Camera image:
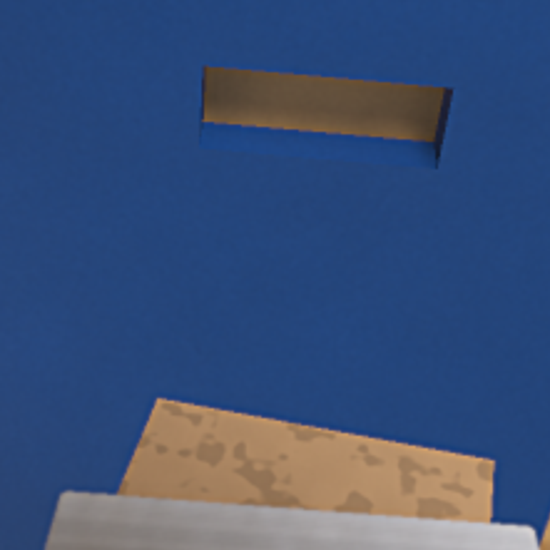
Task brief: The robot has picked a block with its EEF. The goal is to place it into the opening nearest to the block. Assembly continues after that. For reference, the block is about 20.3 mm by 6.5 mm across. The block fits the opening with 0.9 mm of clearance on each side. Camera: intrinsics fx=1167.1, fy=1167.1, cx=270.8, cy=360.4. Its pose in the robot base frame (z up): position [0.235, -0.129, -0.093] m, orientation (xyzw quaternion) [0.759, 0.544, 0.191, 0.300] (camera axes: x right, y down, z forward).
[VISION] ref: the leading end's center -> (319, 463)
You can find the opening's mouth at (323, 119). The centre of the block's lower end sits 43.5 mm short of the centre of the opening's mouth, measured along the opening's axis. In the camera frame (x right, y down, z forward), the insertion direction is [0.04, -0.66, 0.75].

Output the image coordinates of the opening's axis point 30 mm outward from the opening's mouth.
(322, 334)

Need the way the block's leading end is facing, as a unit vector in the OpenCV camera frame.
[0.19, -0.59, 0.79]

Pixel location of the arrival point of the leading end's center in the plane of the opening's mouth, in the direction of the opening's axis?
(321, 107)

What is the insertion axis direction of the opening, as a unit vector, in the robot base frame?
[0.00, 0.00, -1.00]

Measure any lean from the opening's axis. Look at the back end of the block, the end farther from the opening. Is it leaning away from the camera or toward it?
Toward it

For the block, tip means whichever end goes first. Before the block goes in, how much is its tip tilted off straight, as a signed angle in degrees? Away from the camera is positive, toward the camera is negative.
+5°

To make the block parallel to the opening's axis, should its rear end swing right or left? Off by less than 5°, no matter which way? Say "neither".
Right

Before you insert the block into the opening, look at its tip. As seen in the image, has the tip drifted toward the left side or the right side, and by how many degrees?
The right side, 9 degrees

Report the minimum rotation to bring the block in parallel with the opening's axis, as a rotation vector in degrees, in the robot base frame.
[-7, 7, 0]

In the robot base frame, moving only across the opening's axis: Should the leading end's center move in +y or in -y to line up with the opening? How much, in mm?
0 mm

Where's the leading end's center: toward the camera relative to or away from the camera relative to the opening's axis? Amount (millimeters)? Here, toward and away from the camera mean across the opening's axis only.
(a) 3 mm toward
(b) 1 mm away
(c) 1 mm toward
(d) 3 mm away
c

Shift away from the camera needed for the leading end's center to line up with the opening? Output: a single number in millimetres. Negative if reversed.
1

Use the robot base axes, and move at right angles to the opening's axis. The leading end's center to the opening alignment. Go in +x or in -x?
+x

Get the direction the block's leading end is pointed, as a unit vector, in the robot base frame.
[0.13, 0.11, -0.99]
